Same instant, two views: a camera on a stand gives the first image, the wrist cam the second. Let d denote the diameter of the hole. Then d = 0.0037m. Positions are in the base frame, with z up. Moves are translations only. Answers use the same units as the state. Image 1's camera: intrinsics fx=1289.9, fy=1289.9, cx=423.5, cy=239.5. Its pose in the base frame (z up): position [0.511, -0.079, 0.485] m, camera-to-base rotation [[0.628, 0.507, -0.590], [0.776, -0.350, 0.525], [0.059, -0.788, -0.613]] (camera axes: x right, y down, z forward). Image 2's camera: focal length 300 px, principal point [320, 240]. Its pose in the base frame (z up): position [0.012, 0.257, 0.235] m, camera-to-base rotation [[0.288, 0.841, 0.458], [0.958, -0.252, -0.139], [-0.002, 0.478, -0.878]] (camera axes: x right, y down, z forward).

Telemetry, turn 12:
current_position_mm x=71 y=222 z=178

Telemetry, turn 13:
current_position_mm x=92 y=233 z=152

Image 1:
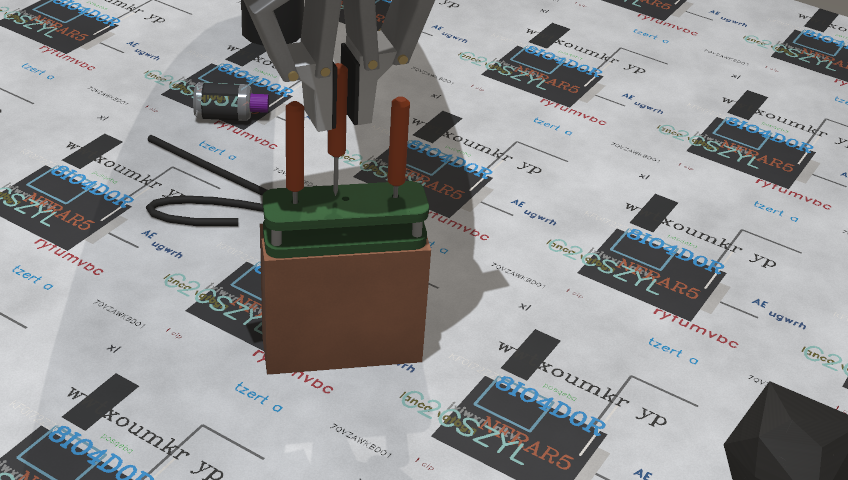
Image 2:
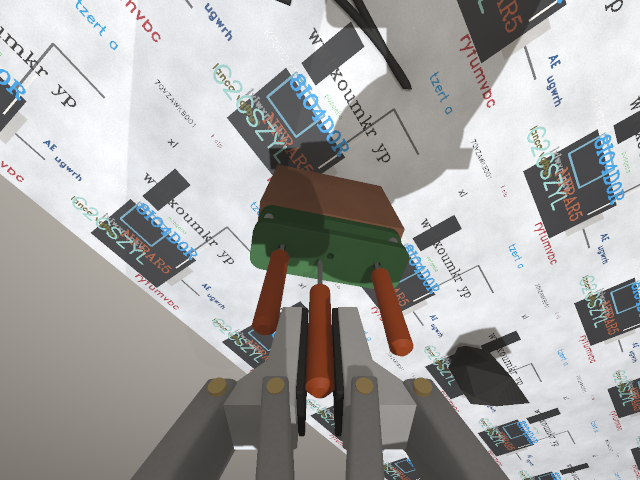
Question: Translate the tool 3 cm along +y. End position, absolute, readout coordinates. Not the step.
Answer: x=92 y=263 z=152
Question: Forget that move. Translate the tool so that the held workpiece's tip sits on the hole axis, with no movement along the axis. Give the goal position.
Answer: x=94 y=238 z=152
